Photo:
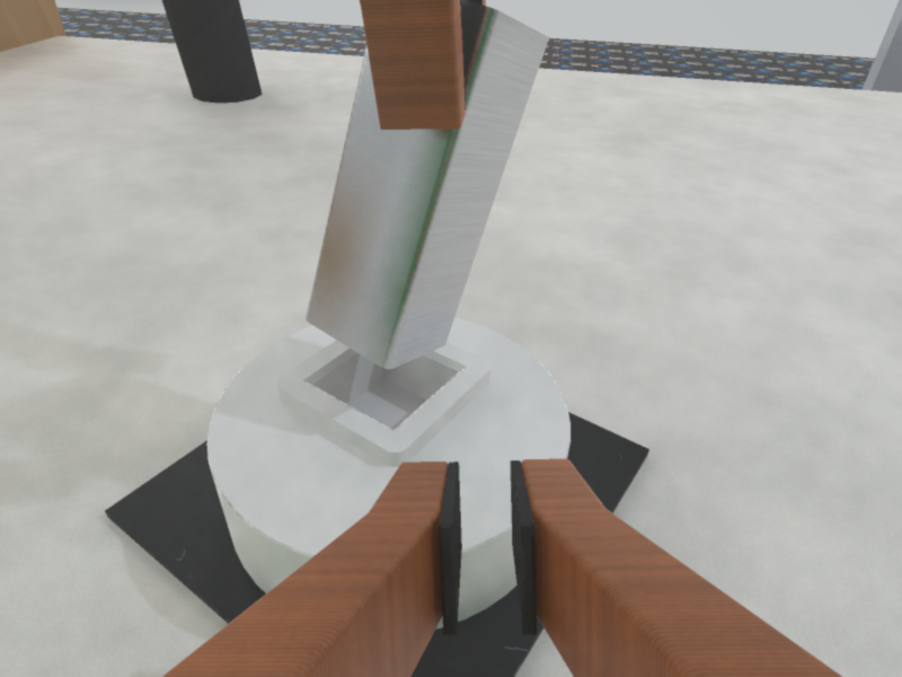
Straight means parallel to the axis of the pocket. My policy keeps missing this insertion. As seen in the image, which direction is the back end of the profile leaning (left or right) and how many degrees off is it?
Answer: Right, 17 degrees
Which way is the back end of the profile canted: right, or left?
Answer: It's canted right.
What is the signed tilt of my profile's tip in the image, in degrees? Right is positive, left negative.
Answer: -17°
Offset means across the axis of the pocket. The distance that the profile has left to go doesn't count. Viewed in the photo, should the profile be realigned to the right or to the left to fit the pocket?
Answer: Right
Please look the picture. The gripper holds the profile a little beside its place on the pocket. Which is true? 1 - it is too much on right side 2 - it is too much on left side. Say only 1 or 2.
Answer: 2
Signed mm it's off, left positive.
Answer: 2 mm
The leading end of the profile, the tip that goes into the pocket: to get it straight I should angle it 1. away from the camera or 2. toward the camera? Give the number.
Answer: 1
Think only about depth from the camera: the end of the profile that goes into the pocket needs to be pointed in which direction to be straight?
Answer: Away from the camera
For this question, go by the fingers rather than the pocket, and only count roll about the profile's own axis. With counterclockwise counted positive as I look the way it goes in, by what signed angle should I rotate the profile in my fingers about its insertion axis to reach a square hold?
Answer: 30°
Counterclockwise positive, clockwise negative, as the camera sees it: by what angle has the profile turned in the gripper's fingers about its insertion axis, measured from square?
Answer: -30°
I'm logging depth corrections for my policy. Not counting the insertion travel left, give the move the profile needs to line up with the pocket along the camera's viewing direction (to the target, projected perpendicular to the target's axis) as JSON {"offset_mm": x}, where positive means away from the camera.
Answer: {"offset_mm": 1}
